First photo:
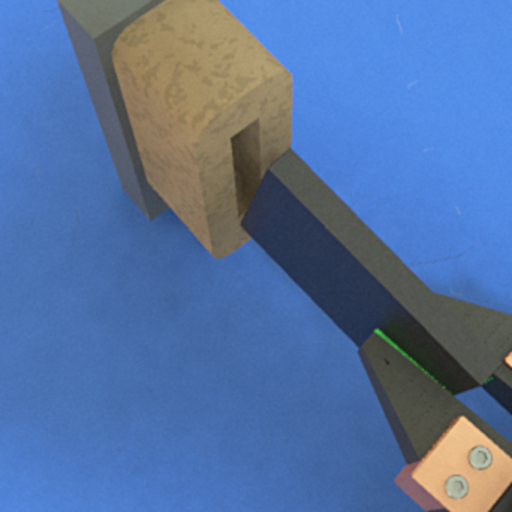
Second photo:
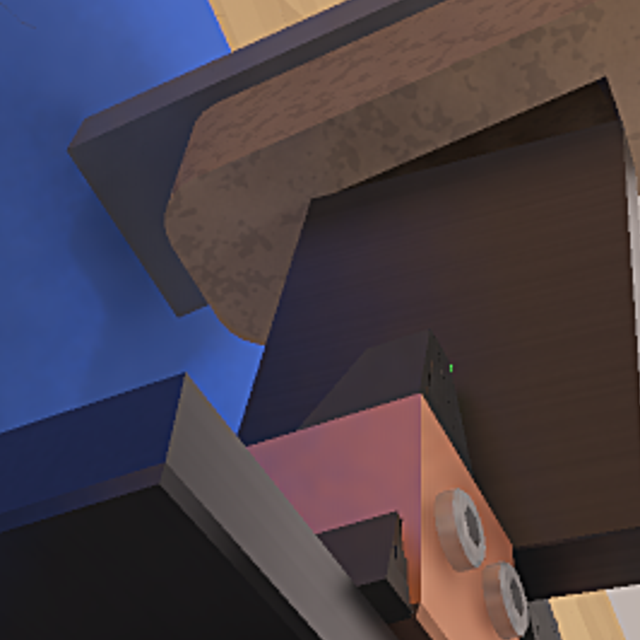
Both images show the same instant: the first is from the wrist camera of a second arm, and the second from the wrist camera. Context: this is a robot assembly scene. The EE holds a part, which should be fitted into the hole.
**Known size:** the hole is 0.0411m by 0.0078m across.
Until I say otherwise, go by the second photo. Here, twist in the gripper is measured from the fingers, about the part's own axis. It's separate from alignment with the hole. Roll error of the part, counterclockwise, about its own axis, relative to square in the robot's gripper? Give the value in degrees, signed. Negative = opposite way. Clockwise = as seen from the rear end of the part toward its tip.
-3

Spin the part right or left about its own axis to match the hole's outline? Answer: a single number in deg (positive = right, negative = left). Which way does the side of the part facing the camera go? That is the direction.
-4

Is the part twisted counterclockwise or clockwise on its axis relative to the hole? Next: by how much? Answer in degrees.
clockwise, 4 deg

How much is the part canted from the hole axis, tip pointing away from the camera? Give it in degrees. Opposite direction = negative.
-7

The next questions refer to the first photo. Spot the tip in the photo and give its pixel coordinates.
[262, 189]

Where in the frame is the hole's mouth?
[247, 171]

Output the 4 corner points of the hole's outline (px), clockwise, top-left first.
[230, 137], [259, 117], [262, 199], [238, 217]

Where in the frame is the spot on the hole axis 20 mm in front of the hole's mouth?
[303, 232]

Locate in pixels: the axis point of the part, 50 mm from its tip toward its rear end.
[416, 346]

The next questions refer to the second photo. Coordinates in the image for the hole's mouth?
[466, 167]

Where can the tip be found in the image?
[470, 183]

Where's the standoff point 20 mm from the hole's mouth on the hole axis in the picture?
[482, 234]

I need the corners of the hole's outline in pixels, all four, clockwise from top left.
[308, 203], [606, 75], [625, 131], [336, 253]

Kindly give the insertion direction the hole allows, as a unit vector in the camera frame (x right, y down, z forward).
[-0.11, -0.54, 0.83]

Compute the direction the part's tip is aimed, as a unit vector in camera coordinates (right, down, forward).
[0.05, -0.67, 0.74]

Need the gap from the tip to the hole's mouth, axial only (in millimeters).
6 mm

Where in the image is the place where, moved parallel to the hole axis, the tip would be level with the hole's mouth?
[466, 165]

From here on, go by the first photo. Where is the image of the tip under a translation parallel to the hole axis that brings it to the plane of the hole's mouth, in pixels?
[246, 172]

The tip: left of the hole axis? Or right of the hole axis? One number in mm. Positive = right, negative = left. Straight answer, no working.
0
